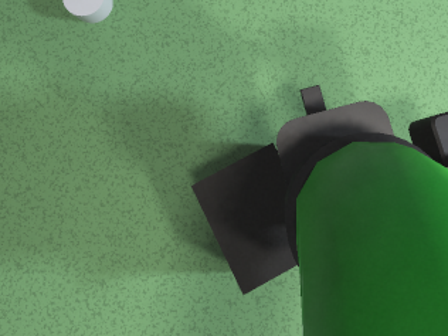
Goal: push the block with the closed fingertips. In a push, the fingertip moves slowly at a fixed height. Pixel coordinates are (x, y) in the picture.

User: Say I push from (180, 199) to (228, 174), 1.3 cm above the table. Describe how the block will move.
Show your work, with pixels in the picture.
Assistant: In the picture, it goes mostly right.
The center of mass is at (260, 211).
The push's line passes above the center of mass.
Pushing right, above the center of mass, turns it clockwise.
Answer: It slides, and turns clockwise by about 25° (seen from above).
